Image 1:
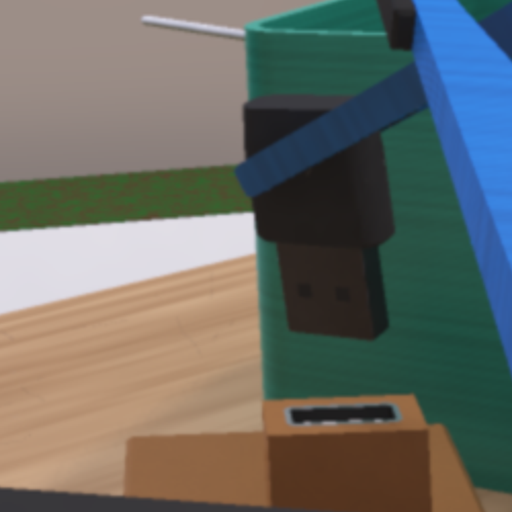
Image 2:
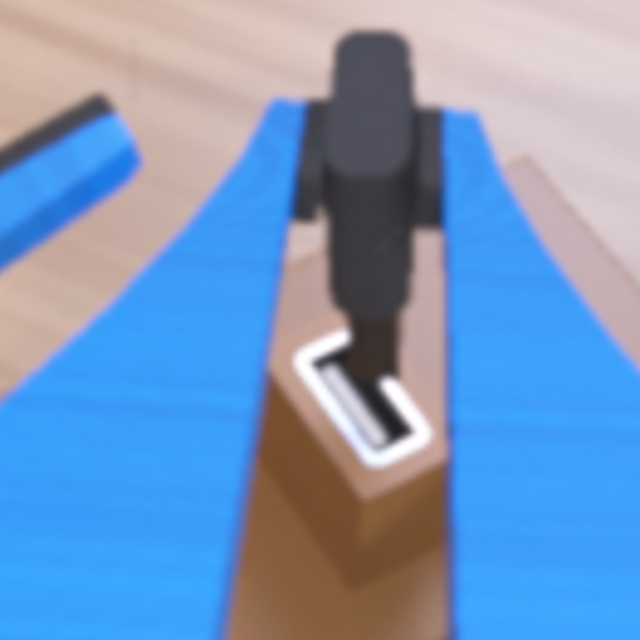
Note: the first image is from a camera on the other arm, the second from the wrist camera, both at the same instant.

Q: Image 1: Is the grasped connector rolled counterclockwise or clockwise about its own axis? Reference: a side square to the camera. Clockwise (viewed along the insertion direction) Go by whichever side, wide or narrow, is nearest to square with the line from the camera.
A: Clockwise
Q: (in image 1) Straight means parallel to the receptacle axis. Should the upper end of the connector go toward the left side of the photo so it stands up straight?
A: No
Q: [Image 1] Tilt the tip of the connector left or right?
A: Left
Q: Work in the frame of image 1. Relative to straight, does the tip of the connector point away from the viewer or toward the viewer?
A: away
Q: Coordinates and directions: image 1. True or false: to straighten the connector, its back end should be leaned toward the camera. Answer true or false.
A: false
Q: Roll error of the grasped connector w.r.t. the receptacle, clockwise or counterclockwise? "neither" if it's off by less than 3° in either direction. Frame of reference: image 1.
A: Clockwise
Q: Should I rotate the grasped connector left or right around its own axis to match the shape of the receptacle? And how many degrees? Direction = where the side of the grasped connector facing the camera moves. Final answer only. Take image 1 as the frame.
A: 35° right
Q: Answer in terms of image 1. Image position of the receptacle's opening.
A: [342, 414]
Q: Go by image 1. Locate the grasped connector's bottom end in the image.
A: [338, 330]
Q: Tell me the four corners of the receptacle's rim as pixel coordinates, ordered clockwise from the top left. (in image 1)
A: [289, 408], [391, 404], [397, 420], [292, 424]
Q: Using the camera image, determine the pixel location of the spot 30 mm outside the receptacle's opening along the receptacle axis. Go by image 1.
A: [331, 174]
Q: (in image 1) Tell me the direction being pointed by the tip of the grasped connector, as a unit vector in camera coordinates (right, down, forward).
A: [0.15, 0.98, 0.12]
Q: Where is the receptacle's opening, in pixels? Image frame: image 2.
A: [362, 397]
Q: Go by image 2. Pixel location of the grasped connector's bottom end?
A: [377, 330]
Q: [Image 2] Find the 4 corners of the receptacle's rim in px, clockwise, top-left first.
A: [302, 359], [349, 337], [422, 435], [374, 459]
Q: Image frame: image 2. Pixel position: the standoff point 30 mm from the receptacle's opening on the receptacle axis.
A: [386, 193]
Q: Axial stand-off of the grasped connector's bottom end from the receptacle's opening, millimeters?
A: 10.4 mm
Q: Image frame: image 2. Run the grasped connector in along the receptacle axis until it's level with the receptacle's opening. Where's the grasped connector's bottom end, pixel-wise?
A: [369, 394]
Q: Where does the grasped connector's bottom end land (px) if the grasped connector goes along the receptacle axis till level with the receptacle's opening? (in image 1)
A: [342, 412]
